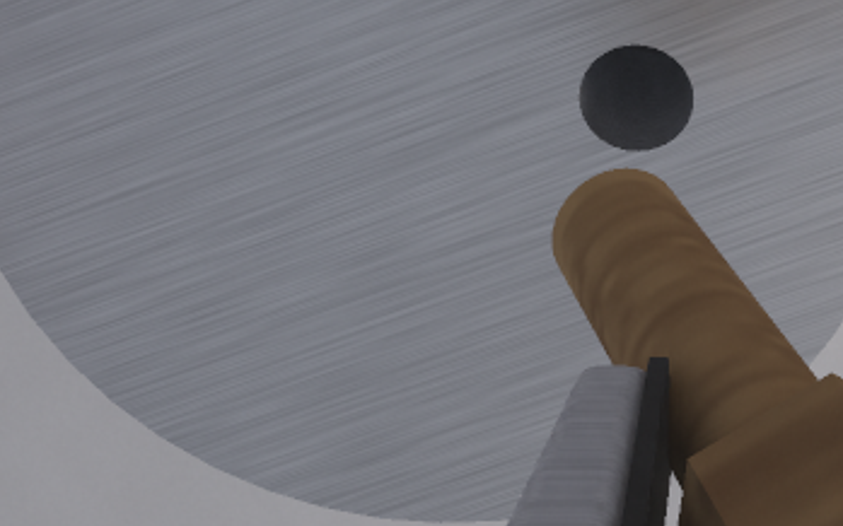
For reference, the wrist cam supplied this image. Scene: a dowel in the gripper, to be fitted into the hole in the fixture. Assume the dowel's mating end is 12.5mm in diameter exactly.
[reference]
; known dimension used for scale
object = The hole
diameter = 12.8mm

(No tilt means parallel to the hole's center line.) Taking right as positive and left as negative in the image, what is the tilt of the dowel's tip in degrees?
-21°

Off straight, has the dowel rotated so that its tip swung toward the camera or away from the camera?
Away from the camera

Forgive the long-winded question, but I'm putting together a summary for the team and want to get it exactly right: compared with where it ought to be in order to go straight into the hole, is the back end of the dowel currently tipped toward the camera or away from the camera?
Toward

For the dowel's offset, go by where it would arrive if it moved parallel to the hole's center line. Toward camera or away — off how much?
1 mm away from the camera.

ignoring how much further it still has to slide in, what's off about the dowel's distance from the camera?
it's too far
